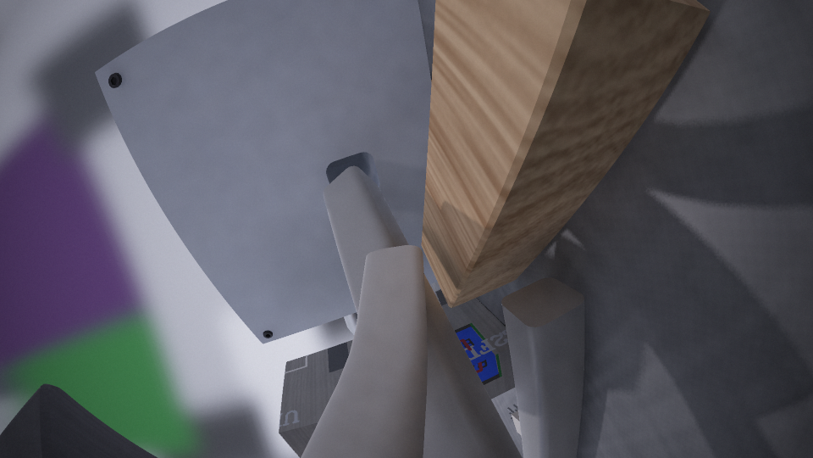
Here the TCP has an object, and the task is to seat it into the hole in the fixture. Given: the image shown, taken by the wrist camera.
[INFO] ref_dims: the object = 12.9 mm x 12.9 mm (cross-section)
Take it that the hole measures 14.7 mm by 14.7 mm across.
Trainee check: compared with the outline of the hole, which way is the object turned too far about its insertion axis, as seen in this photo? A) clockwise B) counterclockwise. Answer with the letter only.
B

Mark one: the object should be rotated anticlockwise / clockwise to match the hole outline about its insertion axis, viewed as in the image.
clockwise

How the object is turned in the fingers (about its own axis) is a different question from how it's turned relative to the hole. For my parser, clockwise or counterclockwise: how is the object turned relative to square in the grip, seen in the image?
counterclockwise

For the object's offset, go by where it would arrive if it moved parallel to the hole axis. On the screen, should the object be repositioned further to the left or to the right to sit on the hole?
It should be repositioned further to the right.

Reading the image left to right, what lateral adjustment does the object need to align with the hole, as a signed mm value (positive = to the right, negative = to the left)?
+2.1 mm

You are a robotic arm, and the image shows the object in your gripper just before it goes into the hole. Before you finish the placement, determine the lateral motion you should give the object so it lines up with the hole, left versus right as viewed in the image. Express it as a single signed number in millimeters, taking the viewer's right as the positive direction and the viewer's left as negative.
+2.1 mm

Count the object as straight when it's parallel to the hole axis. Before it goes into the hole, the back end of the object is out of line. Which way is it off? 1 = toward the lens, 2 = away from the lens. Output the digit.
2

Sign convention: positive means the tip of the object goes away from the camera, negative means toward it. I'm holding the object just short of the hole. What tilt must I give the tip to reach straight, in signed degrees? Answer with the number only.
5
